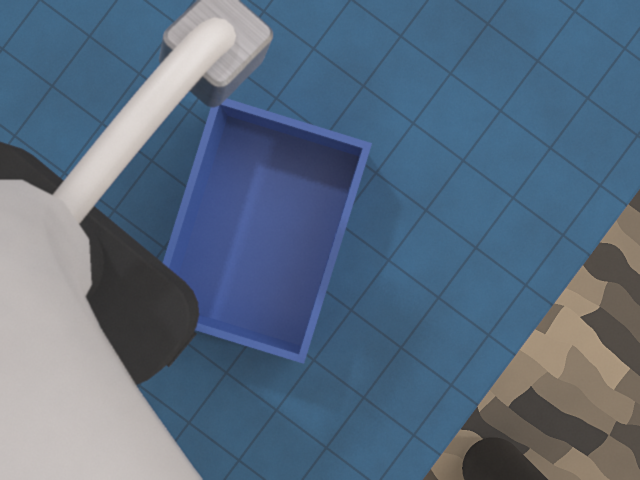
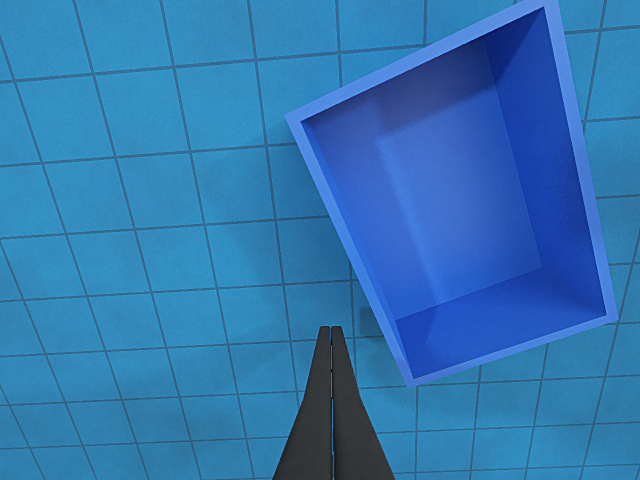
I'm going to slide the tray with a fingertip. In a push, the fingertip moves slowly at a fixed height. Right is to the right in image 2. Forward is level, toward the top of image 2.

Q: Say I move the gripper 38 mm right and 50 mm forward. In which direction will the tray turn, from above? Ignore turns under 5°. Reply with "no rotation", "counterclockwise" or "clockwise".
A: no rotation

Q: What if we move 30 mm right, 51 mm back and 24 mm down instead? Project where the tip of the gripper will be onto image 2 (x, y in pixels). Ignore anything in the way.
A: (380, 389)

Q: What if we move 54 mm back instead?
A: (329, 425)

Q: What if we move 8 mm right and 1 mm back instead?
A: (347, 341)

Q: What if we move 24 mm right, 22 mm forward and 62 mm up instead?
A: (414, 405)

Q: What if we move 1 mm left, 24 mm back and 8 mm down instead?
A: (328, 369)

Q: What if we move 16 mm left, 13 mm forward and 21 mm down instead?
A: (299, 293)
